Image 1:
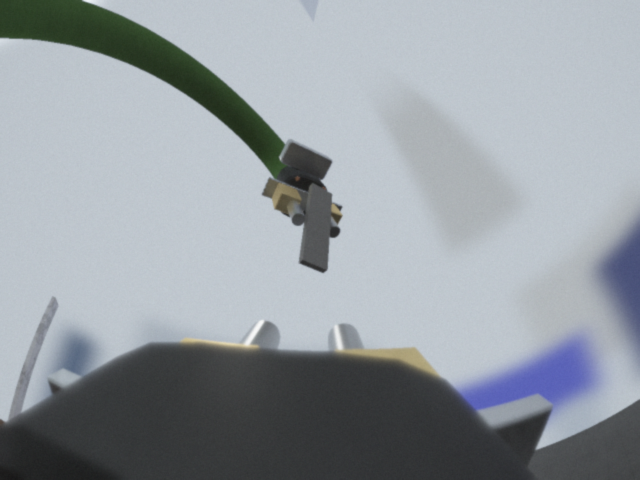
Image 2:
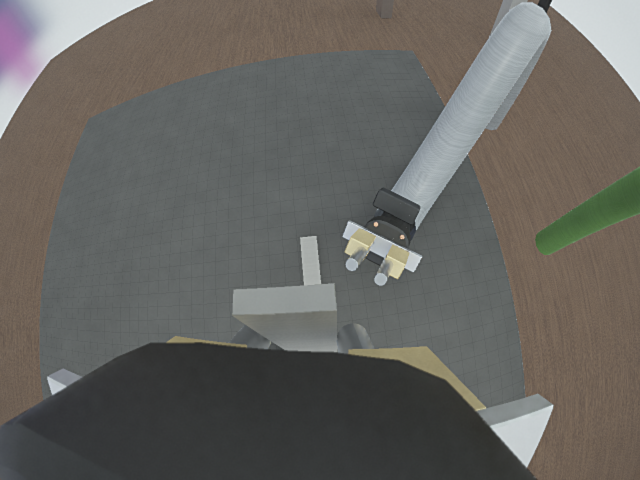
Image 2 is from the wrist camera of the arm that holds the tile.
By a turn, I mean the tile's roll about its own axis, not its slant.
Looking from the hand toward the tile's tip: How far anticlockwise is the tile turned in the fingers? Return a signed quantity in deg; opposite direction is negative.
+5
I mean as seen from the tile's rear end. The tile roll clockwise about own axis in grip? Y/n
No
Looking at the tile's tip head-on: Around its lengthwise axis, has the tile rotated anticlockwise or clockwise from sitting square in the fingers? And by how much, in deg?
Clockwise, 5°
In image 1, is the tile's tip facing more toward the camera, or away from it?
Toward
